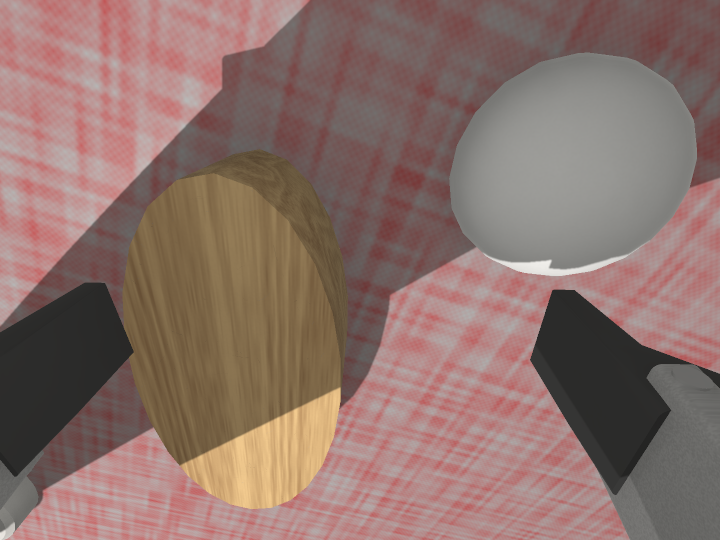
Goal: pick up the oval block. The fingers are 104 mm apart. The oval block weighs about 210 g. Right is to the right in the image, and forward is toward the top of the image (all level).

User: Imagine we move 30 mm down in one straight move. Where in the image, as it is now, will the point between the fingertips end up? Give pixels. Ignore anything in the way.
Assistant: [337, 267]

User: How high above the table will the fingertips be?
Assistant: 26 mm

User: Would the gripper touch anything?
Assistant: Yes.

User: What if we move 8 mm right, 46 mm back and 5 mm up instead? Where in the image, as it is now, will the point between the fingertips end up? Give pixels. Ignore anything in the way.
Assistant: [359, 456]

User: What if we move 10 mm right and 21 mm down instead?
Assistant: [367, 279]
